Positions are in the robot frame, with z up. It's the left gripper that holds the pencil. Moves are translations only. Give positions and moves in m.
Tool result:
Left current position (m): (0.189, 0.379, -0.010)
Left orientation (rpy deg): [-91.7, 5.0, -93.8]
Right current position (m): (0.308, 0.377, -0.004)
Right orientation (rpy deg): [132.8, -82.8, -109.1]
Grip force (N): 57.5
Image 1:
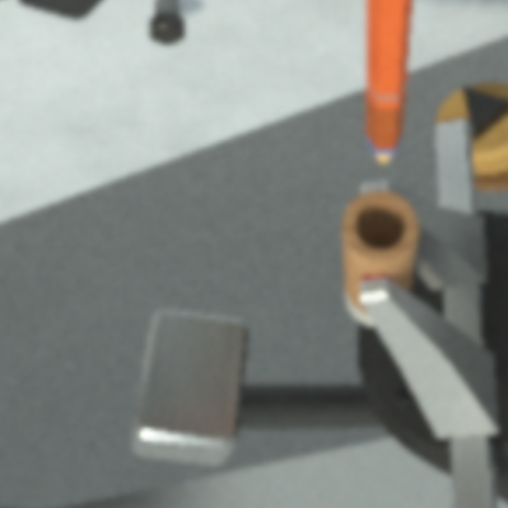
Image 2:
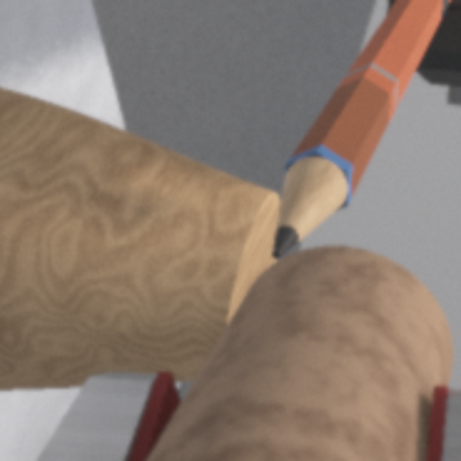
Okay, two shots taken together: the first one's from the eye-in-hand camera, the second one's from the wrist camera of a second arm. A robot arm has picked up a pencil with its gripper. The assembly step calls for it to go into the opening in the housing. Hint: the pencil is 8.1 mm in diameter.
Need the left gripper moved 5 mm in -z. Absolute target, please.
(0.189, 0.379, -0.015)
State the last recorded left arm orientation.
[-91.7, 5.0, -93.8]
